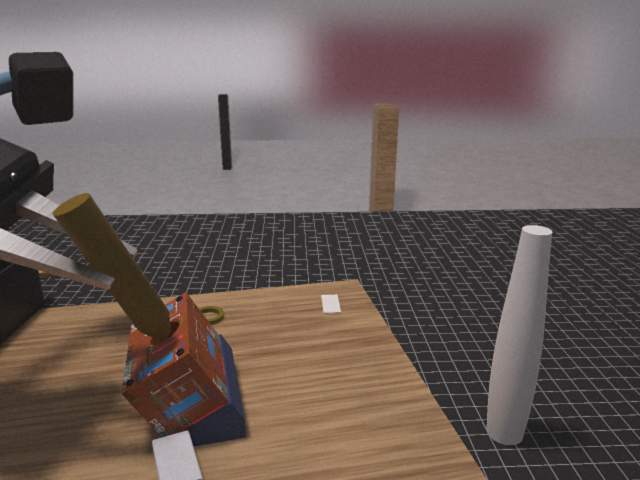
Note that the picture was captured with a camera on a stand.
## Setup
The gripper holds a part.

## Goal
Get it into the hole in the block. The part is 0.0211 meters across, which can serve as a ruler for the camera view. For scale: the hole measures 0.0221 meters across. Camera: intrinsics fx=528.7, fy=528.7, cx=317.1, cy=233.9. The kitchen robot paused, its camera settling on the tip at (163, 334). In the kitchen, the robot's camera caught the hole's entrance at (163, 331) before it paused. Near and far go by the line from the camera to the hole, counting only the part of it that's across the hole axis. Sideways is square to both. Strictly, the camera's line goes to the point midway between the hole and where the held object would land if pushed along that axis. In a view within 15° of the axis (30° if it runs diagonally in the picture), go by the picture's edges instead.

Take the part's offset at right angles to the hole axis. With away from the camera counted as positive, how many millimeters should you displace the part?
19 mm
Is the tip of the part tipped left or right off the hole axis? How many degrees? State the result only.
3.3° left
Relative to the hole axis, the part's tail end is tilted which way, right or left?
right
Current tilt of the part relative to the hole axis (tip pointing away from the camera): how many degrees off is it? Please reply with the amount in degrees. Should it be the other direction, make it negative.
+6.4
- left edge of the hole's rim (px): (149, 343)
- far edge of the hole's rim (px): (159, 326)
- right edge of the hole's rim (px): (177, 321)
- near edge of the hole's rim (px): (168, 337)
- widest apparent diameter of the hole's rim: 35 px
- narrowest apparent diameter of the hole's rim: 14 px
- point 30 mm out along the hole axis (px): (136, 298)
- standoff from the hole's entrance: 7 mm
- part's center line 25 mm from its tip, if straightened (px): (139, 305)
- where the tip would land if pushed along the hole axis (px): (170, 342)
